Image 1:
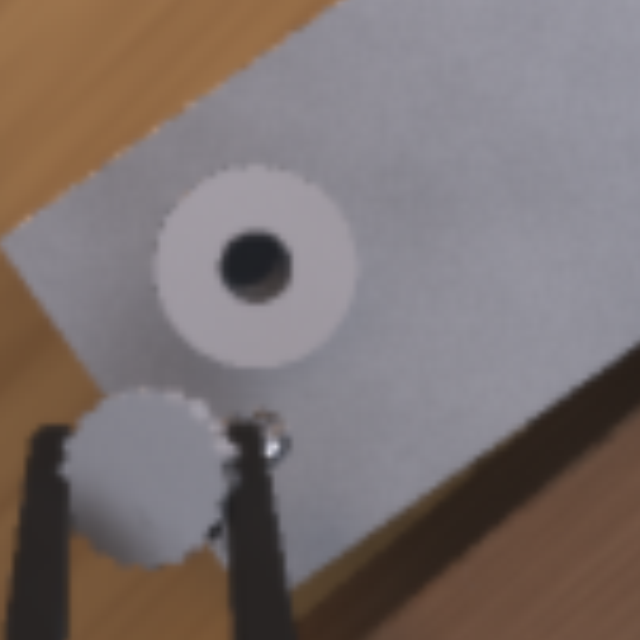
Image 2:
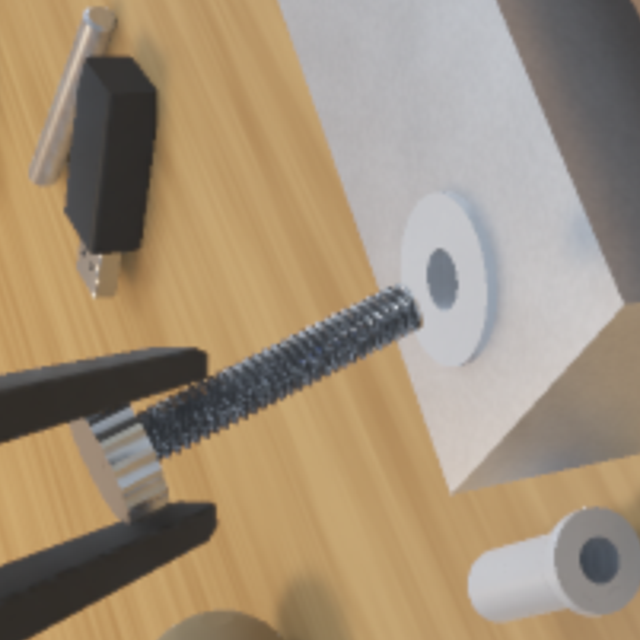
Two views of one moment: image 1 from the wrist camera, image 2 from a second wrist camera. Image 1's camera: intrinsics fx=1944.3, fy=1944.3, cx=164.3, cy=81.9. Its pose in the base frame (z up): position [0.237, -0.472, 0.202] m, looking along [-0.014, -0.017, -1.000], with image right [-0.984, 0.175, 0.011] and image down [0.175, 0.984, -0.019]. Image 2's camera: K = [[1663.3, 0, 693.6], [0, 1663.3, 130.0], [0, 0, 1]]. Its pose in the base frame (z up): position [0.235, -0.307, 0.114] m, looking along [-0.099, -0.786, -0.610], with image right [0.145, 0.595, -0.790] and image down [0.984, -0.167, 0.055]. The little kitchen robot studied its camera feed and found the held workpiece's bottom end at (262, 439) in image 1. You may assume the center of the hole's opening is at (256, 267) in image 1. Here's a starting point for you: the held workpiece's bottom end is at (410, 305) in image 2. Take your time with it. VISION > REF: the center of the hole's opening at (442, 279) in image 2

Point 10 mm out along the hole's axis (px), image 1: (263, 276)
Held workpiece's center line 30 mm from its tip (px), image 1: (142, 479)
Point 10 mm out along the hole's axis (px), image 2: (352, 290)
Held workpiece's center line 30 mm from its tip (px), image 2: (97, 463)
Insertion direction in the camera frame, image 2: [0.79, -0.06, 0.61]
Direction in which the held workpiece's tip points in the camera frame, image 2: [0.77, -0.38, 0.51]
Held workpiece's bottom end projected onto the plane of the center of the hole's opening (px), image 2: (510, 292)
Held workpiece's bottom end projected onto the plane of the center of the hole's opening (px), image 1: (254, 419)
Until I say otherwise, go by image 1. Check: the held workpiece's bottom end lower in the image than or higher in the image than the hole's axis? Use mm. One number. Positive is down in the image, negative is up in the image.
13.3
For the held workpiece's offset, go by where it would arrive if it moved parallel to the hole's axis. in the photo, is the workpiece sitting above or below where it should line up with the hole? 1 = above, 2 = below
2
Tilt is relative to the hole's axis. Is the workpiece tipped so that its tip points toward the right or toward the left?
Its tip points toward the right.
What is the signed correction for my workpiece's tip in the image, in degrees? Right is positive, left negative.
-19°
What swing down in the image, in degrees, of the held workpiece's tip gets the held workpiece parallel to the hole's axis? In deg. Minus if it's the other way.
-4
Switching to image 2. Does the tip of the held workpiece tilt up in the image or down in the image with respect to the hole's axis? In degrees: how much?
Up, 18°
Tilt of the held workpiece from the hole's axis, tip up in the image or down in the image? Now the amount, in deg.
Up, 18°
